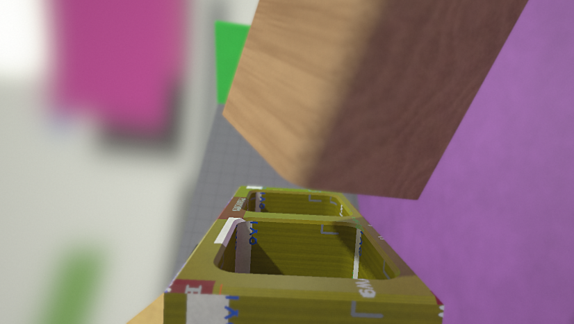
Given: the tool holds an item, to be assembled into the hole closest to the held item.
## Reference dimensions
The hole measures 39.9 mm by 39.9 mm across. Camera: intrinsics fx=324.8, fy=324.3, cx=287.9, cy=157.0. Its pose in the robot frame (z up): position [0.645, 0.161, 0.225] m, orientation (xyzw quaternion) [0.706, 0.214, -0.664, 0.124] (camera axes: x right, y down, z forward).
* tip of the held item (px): (317, 153)
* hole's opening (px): (302, 241)
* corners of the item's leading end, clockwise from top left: (217, 109), (329, 136), (426, 201), (292, 187)
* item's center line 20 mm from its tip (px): (351, 72)
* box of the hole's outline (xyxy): [213, 217, 402, 278]
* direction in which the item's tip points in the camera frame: [-0.36, 0.89, 0.29]
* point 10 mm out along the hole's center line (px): (305, 205)
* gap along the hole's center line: 24.7 mm
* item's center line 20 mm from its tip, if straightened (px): (322, 68)
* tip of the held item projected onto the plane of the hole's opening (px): (310, 253)
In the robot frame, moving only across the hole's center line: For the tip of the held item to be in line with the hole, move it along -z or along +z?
+z
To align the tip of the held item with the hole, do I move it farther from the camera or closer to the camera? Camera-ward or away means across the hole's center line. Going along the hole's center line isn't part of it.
farther
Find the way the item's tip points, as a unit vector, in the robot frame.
[0.15, -0.96, 0.23]
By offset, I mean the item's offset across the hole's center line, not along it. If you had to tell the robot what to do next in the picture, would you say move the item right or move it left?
I'd say move it left.
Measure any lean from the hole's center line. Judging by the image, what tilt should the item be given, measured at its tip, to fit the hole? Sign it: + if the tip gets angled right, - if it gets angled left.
19°
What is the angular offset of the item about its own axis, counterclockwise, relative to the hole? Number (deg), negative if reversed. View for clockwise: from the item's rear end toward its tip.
32
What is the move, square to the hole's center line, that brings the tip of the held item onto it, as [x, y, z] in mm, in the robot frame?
[-7.8, -3.3, 0.9]
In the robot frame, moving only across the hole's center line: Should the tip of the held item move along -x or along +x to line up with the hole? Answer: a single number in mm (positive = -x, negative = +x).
7.8
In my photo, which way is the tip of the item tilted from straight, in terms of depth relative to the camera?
Away from the camera
